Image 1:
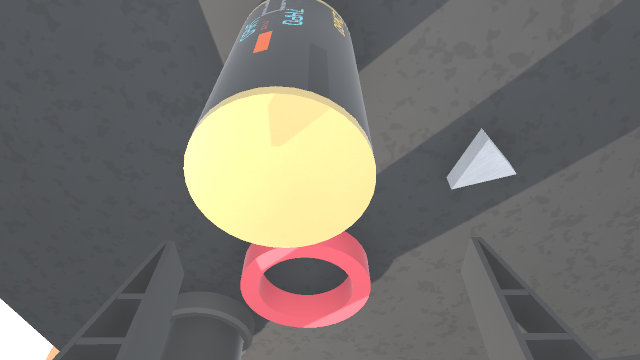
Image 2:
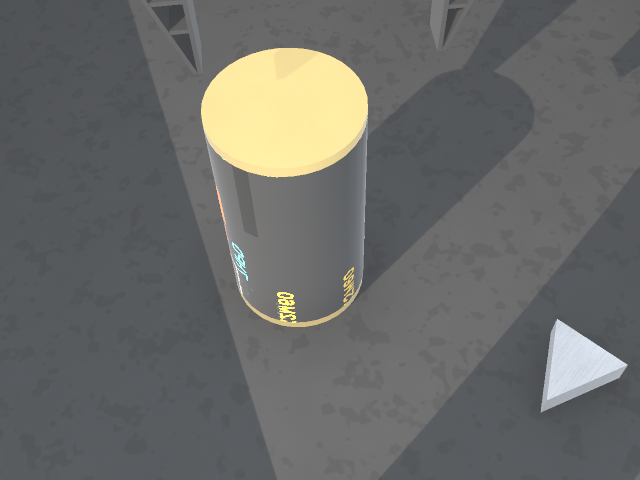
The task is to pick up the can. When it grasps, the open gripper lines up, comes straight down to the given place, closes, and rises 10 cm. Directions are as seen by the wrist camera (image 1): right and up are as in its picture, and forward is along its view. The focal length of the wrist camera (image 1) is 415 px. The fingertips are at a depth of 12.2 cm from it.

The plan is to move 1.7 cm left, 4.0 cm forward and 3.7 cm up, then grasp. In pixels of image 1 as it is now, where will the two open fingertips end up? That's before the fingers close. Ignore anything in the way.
(170, 143) and (385, 140)

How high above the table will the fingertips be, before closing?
9.8 cm

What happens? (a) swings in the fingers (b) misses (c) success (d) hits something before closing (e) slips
c

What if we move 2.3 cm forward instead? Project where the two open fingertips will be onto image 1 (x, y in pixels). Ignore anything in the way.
(201, 245) and (442, 242)

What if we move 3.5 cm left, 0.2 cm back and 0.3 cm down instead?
(55, 268) and (345, 265)

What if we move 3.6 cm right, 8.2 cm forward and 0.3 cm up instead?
(308, 221) and (479, 219)

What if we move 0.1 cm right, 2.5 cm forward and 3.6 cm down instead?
(206, 347) and (444, 345)

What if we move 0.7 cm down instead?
(179, 282) and (465, 279)

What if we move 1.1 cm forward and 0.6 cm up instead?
(190, 234) and (453, 231)

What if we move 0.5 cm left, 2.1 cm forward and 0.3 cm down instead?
(186, 255) and (430, 252)
